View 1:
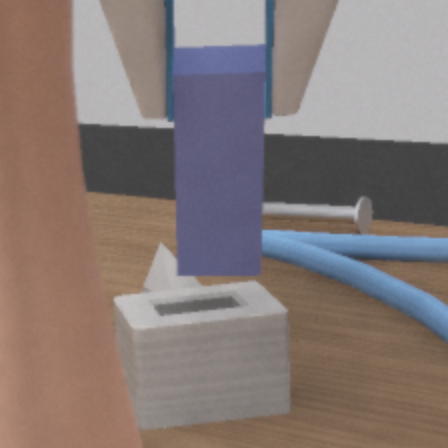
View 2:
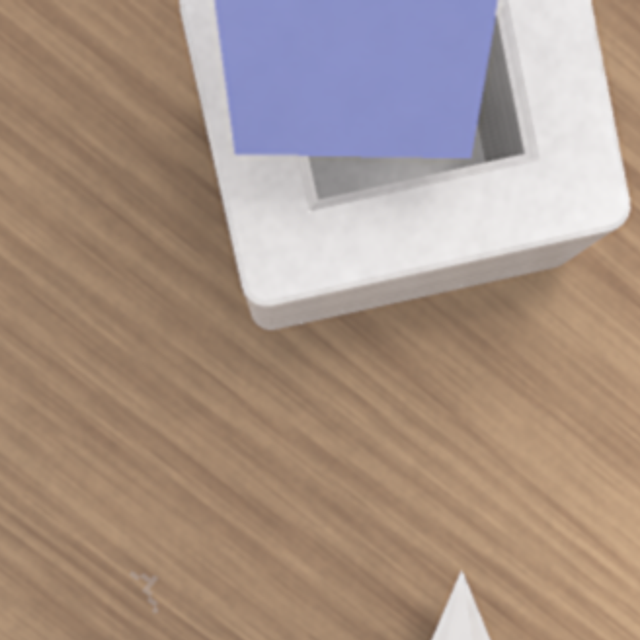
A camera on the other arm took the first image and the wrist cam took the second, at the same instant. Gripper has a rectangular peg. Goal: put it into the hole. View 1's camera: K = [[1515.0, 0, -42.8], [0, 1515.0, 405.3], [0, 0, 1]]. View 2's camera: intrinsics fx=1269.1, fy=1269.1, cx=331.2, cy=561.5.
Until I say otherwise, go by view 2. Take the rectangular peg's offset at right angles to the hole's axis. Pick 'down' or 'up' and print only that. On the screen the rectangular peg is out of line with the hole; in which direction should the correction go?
up

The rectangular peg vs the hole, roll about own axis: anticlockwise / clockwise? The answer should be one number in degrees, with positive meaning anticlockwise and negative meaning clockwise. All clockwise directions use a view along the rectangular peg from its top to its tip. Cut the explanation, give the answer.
-14

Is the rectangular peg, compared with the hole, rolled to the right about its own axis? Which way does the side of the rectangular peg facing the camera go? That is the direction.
no

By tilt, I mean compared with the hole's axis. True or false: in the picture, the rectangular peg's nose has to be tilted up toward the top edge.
True

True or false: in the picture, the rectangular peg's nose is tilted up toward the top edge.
False

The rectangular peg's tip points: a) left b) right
b

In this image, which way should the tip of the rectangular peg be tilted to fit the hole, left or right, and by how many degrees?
Left, 2 degrees

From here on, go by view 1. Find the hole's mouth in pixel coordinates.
(197, 303)

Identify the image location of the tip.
(219, 260)

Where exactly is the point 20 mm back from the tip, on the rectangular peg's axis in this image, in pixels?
(219, 176)

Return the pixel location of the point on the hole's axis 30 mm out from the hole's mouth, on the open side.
(191, 158)

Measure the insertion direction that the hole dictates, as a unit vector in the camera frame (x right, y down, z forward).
[0.10, 0.94, 0.32]

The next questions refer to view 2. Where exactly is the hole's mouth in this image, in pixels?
(408, 105)

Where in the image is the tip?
(353, 91)

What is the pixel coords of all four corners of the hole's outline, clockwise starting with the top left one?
(287, 58), (499, 12), (527, 151), (317, 197)

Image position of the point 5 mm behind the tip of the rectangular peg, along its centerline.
(354, 45)

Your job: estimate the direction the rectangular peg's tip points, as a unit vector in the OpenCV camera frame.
[0.00, 0.27, 0.96]

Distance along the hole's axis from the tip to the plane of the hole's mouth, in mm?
8.4 mm

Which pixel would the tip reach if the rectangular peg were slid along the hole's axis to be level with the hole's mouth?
(348, 121)

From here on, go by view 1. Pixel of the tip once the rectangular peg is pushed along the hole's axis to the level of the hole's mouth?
(220, 300)

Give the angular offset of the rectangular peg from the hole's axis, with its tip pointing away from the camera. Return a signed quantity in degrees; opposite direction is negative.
+21

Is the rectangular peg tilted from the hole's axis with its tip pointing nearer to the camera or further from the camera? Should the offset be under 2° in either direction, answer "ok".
further

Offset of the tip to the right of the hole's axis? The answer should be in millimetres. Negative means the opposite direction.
+4.6

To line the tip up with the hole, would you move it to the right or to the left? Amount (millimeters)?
4.6 mm left

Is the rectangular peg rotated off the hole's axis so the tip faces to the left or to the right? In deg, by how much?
2° left

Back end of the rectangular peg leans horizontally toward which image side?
Right
